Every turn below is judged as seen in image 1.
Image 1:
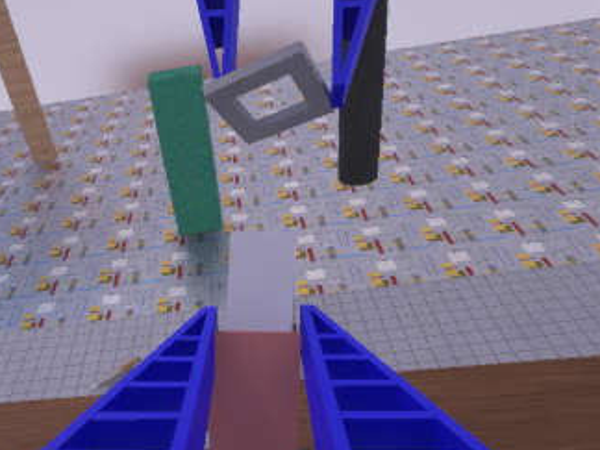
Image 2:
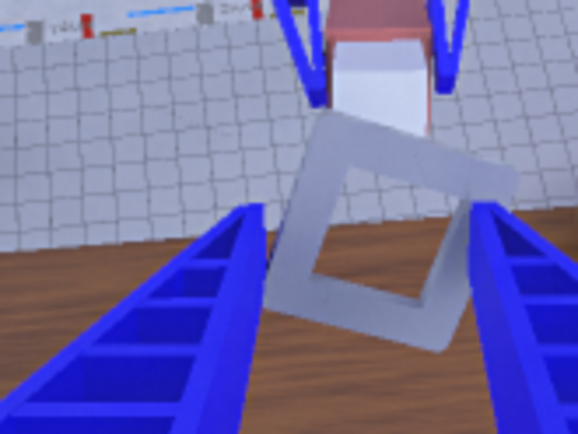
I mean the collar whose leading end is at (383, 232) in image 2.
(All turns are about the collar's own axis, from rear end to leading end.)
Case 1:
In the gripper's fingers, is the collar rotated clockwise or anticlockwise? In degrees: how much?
anticlockwise, 20°
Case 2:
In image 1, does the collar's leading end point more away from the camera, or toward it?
toward
